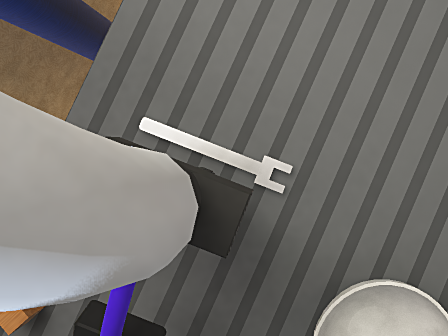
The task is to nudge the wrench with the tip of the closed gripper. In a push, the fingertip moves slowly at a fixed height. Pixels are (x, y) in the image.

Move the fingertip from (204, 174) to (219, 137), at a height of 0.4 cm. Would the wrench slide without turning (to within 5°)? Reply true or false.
false
